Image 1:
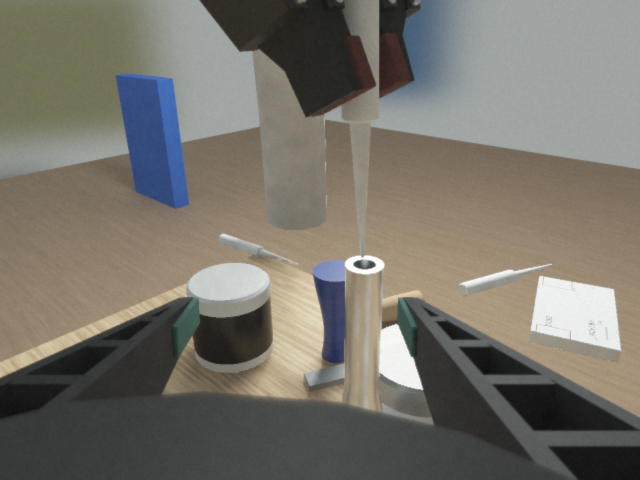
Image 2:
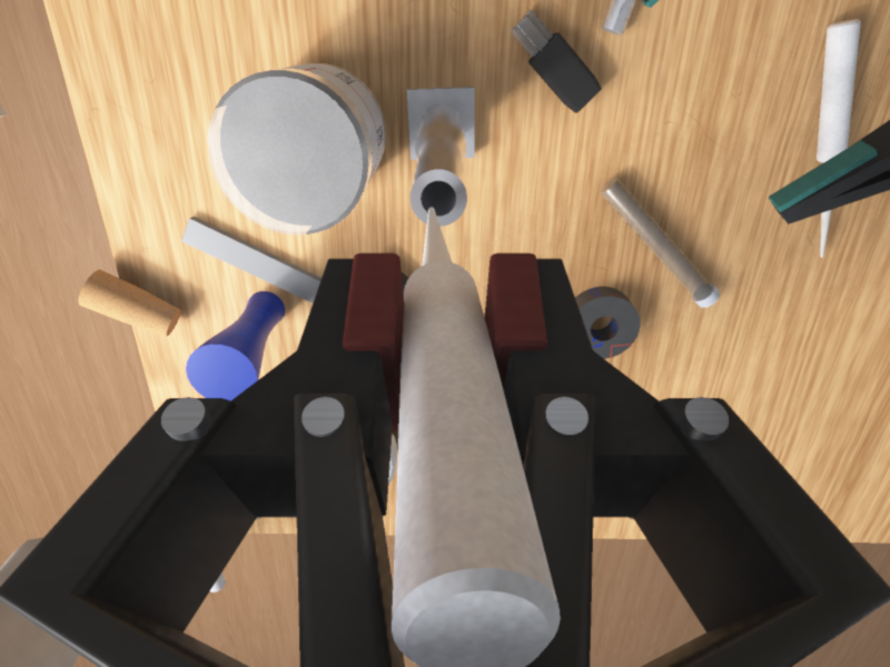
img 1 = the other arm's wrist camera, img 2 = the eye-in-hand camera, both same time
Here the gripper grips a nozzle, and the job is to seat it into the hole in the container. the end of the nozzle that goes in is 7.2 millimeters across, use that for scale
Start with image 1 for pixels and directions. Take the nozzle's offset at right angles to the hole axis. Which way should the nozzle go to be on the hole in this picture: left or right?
right

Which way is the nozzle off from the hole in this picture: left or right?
left

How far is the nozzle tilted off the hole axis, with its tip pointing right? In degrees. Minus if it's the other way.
2

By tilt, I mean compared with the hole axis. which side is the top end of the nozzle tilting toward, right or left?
left

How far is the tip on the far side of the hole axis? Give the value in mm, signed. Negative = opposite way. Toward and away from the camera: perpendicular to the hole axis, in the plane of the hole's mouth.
2.9

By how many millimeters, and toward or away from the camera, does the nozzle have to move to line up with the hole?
2.9 mm toward the camera.

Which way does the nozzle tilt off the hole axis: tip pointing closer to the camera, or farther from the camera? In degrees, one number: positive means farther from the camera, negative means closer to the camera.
2

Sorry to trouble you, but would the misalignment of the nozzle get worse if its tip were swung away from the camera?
Yes
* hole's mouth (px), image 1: (364, 264)
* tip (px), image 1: (362, 257)
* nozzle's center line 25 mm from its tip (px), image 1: (361, 195)
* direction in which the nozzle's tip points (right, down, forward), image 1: [0.05, 0.90, 0.44]
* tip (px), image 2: (431, 209)
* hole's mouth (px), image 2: (438, 198)
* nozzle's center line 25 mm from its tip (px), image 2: (434, 242)
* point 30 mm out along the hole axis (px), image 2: (437, 235)
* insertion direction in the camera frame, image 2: [0.00, -0.47, 0.88]
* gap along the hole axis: 1.5 mm
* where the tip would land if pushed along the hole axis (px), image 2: (431, 208)
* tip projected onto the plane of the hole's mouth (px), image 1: (362, 260)

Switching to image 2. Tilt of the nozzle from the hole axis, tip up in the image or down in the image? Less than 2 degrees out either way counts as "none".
none
